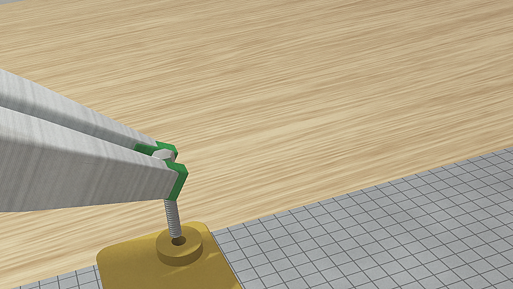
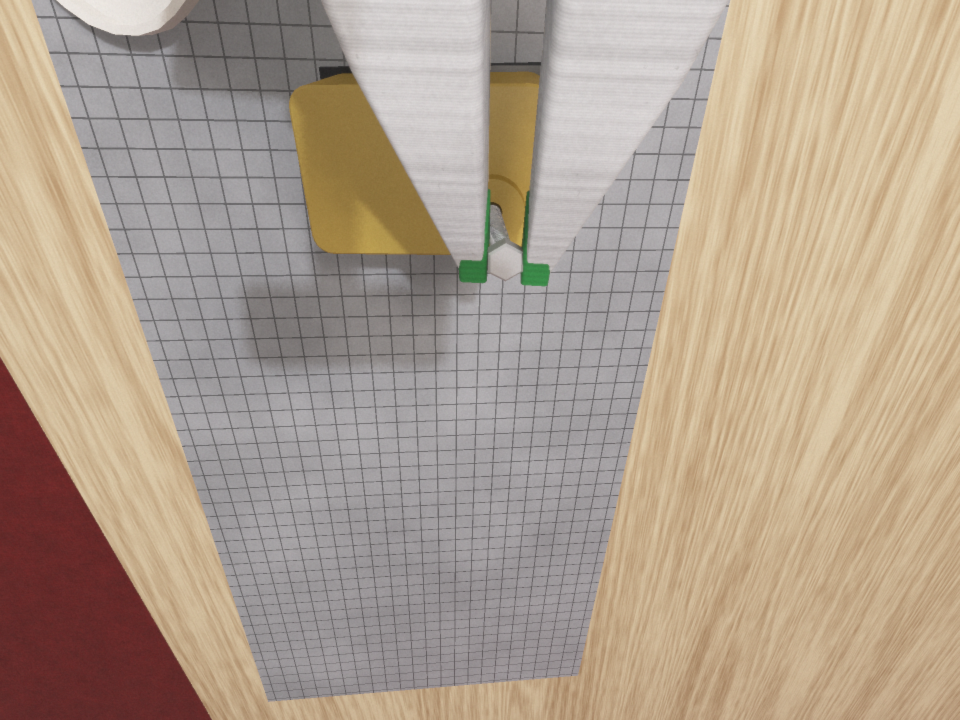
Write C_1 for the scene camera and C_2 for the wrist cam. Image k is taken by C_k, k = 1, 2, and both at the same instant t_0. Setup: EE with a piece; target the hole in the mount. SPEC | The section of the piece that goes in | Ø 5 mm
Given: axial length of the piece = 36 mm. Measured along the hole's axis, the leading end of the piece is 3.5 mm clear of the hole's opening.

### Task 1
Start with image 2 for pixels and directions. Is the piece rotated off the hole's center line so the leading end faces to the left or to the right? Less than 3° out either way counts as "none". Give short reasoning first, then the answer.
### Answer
Leading end at (491, 213)
30 mm back along its center line: (502, 252)
If it were straight, that would be at (486, 252)
The difference has a component of 16.5 px to the right
At about 4.35 px/mm, that's 16.5 / 4.35 = 3.8 mm
Its rear end leans asin(3.8 / 30) = 7° that way, so its leading end points to the left
Final answer: Left
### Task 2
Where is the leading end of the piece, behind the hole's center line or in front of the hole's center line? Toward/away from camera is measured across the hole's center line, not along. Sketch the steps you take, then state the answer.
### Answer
Image 2: leading end at (491, 213), hole at (491, 212)
Image 1: leading end at (175, 234), hole at (178, 240)
Let g be the gap along the axis, d the offset away from image 2's camera, and s the offset to the right in image 2
s ≈ 0.0 mm
In image 2 it looks 0.2 mm out along the axis: 0.29 g + 0.96 d = 0.2
In image 1 it looks 2.5 mm out along the axis: 0.75 g + 0.06 d + 0.66 s = 2.5
Solving: g = 3.4 mm, d = -0.8 mm
Final answer: In front
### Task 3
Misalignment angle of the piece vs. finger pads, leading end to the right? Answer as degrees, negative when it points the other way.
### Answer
-7
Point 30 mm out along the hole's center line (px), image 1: (170, 180)
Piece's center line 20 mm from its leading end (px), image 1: (168, 191)
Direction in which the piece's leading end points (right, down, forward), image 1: [0.08, 0.89, 0.45]
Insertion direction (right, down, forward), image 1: [0.04, 0.83, 0.55]
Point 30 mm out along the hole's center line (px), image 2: (486, 250)
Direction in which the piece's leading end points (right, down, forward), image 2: [-0.07, -0.53, 0.84]
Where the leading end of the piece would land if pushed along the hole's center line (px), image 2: (492, 209)
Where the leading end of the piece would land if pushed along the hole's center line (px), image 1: (176, 241)
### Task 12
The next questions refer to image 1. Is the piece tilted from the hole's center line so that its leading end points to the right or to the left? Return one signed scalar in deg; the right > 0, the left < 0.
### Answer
1
